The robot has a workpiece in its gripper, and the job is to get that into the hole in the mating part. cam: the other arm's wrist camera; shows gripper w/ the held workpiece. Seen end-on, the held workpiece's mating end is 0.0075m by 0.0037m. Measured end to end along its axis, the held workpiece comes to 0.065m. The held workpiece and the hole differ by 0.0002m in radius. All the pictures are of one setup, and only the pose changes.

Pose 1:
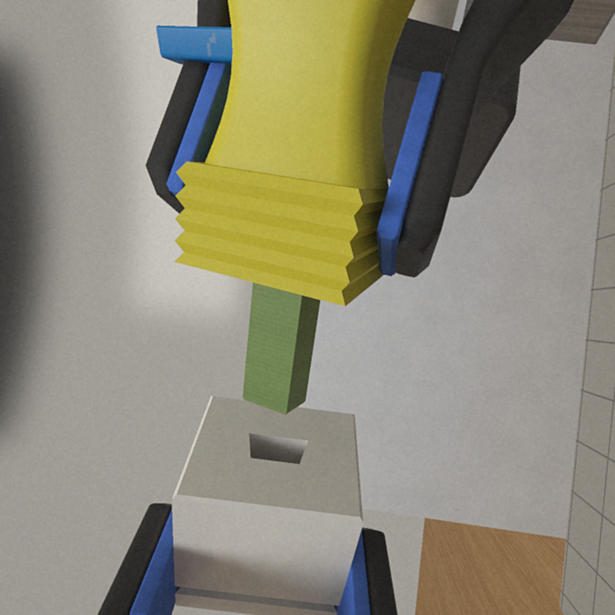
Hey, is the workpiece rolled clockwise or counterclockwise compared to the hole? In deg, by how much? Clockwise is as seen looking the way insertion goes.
22° clockwise
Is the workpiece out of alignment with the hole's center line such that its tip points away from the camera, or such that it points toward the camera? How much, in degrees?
8° toward
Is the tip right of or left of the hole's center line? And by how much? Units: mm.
1 mm left
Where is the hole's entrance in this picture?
(276, 448)
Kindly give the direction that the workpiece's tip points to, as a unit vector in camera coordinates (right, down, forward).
[-0.13, 0.93, 0.33]
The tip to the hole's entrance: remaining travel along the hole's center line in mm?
8 mm

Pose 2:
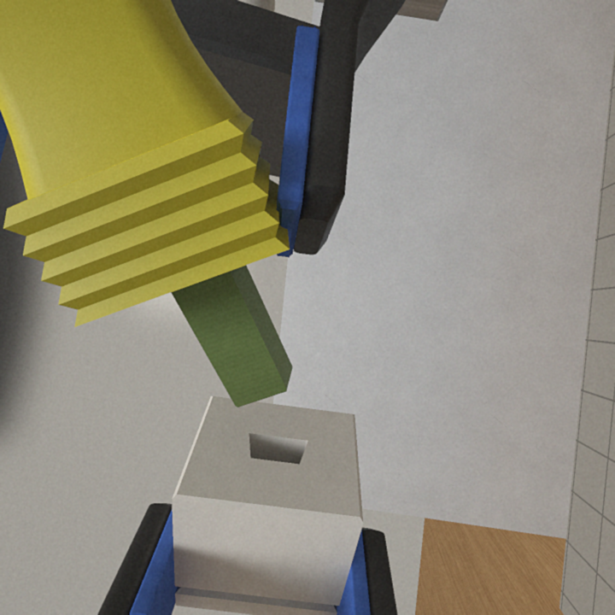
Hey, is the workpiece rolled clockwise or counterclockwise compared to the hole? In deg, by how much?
7° counterclockwise
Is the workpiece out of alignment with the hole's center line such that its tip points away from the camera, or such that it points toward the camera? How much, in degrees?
1° away
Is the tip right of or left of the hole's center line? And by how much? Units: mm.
3 mm left
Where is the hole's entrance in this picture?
(276, 448)
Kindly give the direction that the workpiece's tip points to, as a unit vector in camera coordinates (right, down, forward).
[0.33, 0.83, 0.45]
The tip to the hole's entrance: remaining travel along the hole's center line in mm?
12 mm

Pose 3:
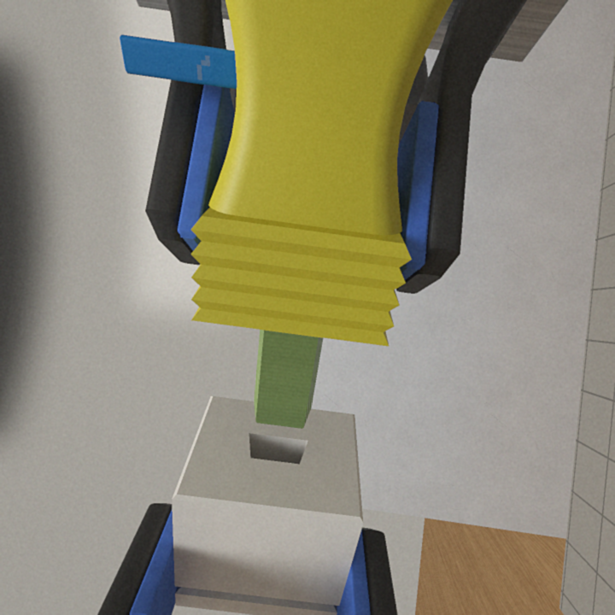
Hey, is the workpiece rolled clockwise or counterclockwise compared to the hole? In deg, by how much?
0°
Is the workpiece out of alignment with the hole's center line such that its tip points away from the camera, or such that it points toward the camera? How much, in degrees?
0°
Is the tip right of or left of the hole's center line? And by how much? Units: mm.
0 mm
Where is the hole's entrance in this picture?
(276, 448)
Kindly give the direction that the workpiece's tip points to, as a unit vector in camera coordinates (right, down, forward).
[-0.13, 0.88, 0.47]
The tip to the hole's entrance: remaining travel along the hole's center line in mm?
6 mm

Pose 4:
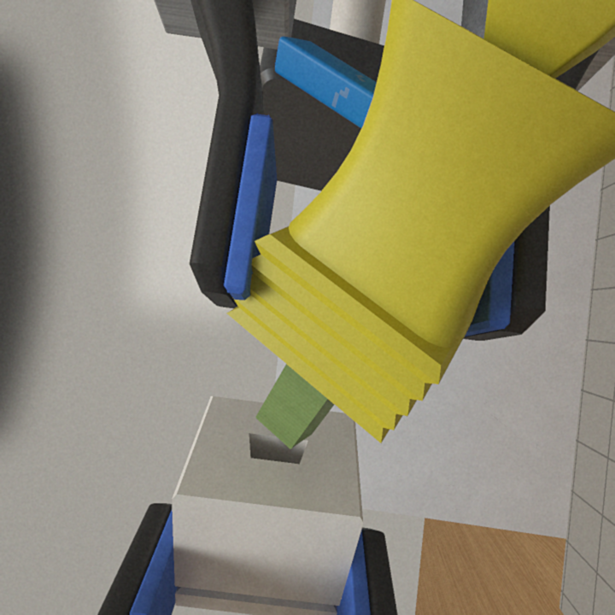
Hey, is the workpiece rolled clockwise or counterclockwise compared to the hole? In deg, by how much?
28° clockwise
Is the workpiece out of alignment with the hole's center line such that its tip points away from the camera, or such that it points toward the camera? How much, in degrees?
12° away
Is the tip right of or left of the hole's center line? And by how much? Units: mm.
0 mm
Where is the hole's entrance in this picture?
(276, 448)
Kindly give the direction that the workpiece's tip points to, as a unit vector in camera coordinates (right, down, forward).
[-0.39, 0.70, 0.60]
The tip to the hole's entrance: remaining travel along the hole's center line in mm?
4 mm

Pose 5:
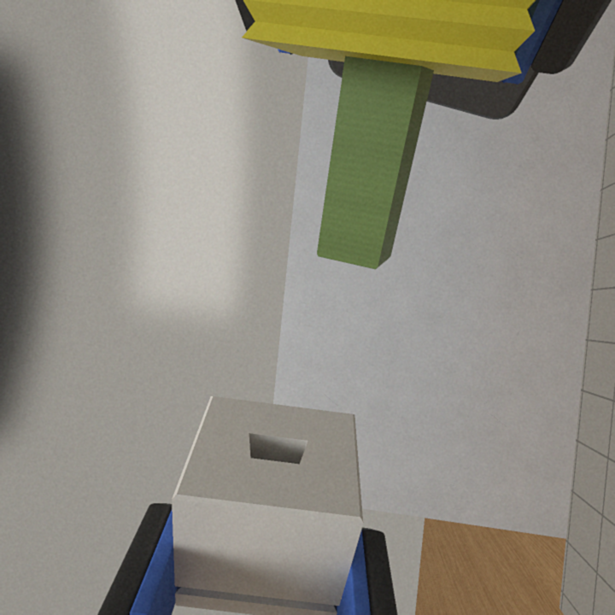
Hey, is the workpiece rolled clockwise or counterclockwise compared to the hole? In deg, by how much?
14° clockwise
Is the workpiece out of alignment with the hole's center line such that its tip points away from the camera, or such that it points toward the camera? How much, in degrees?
0°
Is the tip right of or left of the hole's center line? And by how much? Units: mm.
5 mm right
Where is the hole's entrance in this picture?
(276, 448)
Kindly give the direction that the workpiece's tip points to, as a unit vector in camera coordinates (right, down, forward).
[-0.13, 0.88, 0.47]
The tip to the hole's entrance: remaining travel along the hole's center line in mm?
28 mm

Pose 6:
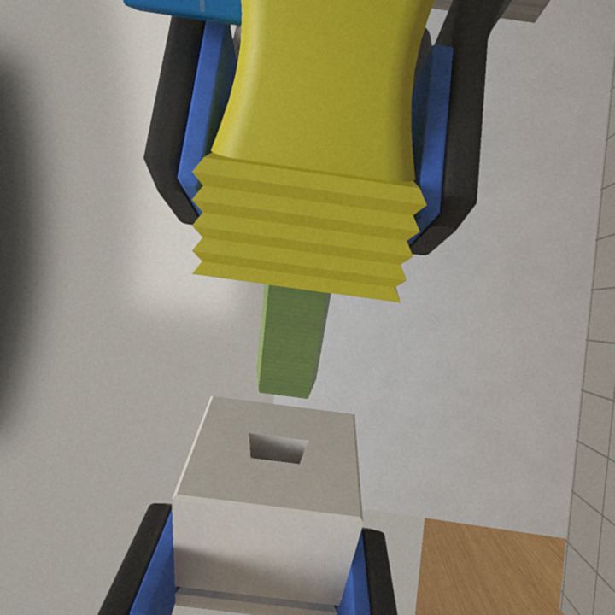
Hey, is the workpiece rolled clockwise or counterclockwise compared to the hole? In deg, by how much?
0°
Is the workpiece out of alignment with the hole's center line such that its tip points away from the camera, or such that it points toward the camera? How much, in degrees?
0°
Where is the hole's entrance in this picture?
(276, 448)
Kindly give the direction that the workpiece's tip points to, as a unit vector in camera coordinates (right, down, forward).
[-0.13, 0.88, 0.47]
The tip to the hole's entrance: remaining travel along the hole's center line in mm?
10 mm

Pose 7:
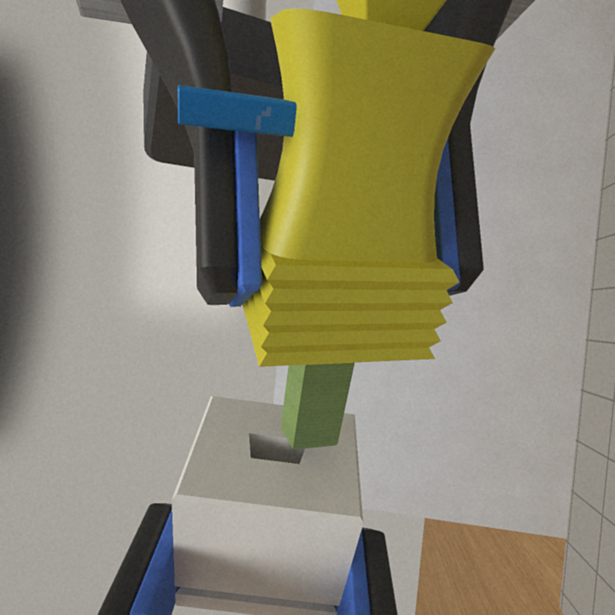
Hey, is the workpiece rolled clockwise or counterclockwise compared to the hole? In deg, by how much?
17° counterclockwise
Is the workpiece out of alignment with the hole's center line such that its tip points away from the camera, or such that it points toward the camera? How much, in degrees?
1° toward
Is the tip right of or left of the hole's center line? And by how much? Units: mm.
4 mm right
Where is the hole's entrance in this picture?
(276, 448)
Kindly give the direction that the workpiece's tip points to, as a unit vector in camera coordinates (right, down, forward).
[-0.13, 0.89, 0.44]
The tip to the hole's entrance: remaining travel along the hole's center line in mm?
3 mm

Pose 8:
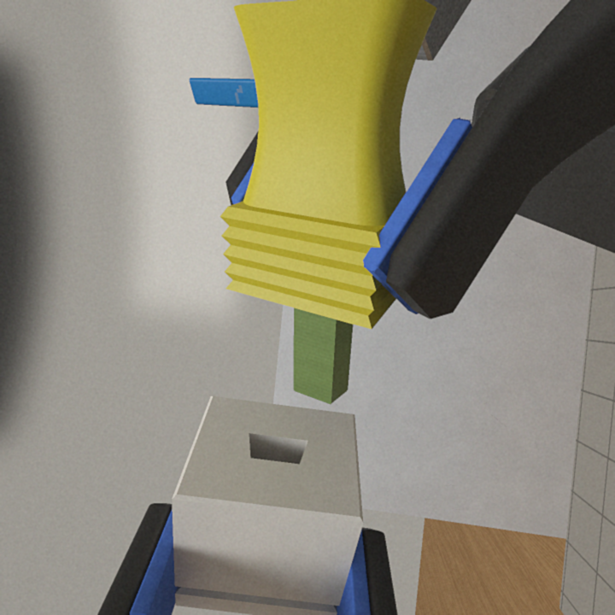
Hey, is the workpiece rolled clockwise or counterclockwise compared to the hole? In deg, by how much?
26° clockwise
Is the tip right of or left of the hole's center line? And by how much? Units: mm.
4 mm right
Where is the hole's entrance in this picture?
(276, 448)
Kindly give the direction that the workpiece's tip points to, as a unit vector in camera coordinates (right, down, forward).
[-0.02, 0.88, 0.47]
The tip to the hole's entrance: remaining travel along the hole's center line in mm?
5 mm
